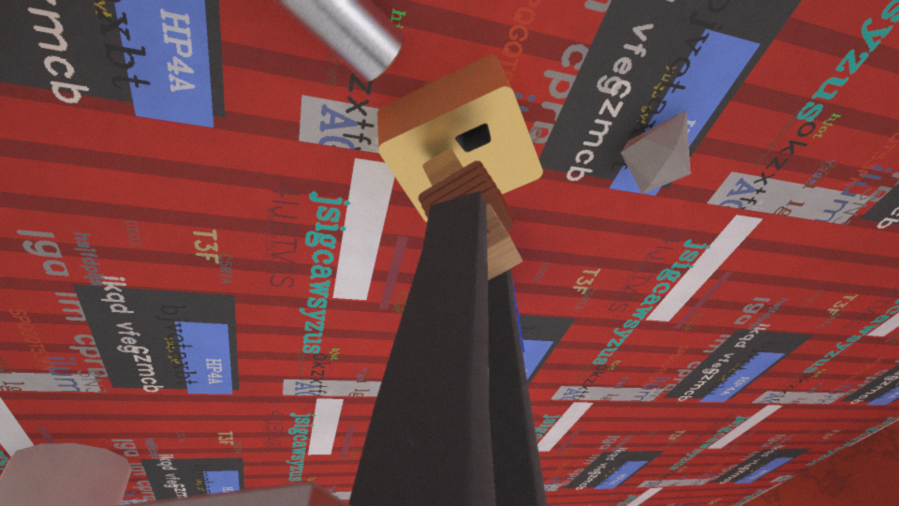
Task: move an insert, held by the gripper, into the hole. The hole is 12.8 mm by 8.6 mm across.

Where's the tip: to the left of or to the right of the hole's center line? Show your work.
Tip at (440, 163), hole at (474, 138)
Gap along the axis ≈ 4.7 mm
Pushed straight in, it lands at (439, 156)
Its miss has a component of 38.8 px to the left
Scale that way ≈ 2.73 px/mm
Offset = 38.8 / 2.73 = 14.2 mm
=> Left
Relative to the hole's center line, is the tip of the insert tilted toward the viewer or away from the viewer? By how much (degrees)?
3° toward
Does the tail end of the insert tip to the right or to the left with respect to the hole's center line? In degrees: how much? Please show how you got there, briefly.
Tip at (440, 163)
50 mm back along its center line: (492, 257)
If it were straight, that would be at (459, 262)
The difference has a component of 33.1 px to the right
At about 3.41 px/mm, that's 33.1 / 3.41 = 9.7 mm
Its tail end leans asin(9.7 / 50) = 11° that way, so its tip points to the left
=> 11° right
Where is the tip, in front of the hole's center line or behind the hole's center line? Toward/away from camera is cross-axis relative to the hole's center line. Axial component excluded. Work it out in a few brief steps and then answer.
Tip at (440, 163), hole at (474, 138)
Gap along the axis ≈ 4.7 mm
Pushed straight in, it lands at (439, 156)
Its miss has a component of 7.7 px away from the viewer
Scale that way ≈ 2.31 px/mm
Offset = 7.7 / 2.31 = 3.3 mm
=> Behind
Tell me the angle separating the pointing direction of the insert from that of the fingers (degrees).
21
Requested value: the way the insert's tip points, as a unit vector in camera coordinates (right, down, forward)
[-0.32, -0.68, 0.66]
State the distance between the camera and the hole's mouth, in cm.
18.2 cm
